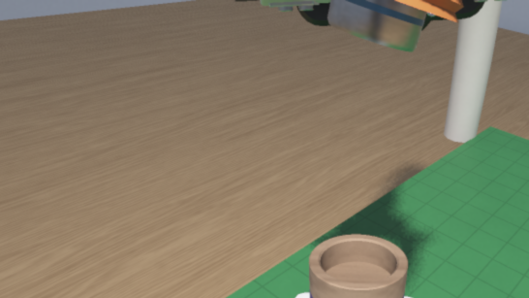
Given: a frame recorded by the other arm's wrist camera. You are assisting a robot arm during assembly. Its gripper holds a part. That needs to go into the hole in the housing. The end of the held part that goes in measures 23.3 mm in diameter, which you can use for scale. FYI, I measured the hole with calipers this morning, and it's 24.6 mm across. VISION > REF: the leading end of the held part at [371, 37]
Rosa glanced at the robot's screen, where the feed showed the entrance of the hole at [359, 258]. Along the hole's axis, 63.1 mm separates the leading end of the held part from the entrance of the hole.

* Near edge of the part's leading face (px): [371, 41]
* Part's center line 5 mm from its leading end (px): [377, 15]
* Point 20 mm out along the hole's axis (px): [362, 202]
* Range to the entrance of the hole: 13.0 cm
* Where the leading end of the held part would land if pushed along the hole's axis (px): [360, 247]
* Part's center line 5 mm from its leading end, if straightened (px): [372, 14]

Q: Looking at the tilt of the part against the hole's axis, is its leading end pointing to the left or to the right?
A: Left

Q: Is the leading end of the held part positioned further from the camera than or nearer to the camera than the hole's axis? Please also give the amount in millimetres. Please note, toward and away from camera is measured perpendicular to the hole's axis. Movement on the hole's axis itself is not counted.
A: Further, 7 mm

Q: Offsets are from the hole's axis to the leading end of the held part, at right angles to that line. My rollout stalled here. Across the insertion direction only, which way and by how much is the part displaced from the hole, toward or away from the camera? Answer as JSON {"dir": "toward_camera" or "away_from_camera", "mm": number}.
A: {"dir": "away_from_camera", "mm": 7}
